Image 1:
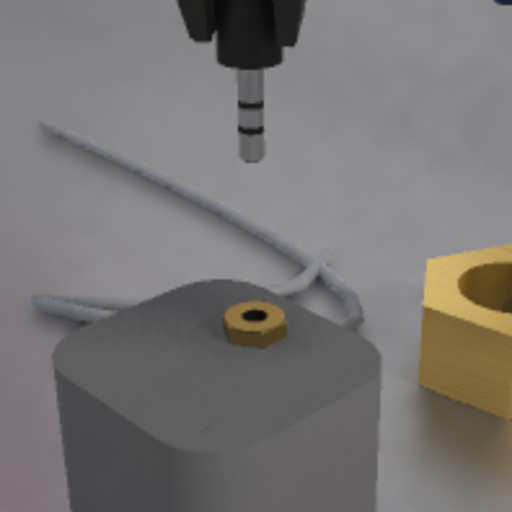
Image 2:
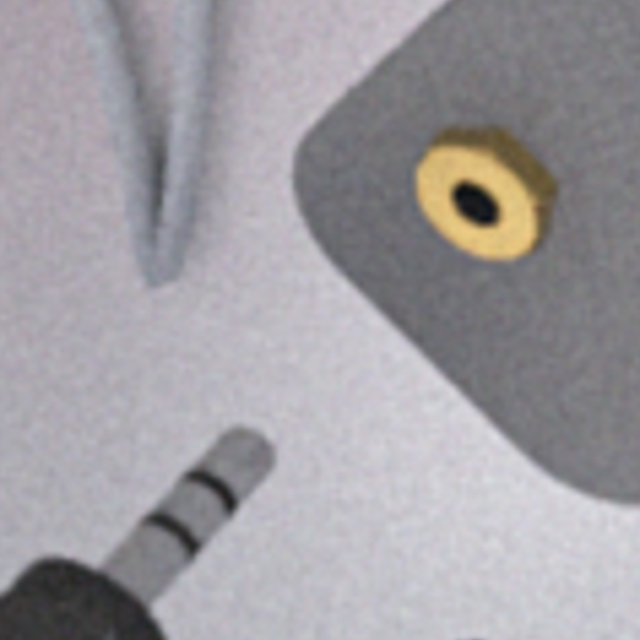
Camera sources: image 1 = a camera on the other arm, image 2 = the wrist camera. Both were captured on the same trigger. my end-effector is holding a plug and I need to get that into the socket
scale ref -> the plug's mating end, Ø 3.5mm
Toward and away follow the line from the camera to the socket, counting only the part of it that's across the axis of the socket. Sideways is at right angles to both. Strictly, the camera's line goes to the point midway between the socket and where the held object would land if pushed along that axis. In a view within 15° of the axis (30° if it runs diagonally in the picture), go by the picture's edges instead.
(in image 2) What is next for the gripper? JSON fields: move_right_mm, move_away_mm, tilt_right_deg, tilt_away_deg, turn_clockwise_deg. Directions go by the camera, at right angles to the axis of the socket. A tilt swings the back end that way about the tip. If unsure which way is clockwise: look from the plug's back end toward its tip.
{"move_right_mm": 0.1, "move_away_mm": 0.0, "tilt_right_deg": 0, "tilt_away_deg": 0, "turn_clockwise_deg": 0}
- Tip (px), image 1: [251, 159]
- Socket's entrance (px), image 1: [254, 316]
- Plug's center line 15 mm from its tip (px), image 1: [249, 52]
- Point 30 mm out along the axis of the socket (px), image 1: [250, 121]
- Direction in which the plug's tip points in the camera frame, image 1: [-0.01, 0.88, 0.47]
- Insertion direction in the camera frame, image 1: [0.00, 0.88, 0.47]
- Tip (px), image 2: [255, 443]
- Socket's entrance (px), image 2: [476, 204]
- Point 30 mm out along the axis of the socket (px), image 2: [197, 509]
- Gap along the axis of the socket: 24 mm
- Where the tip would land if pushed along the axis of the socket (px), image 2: [475, 203]
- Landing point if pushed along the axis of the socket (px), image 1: [254, 315]
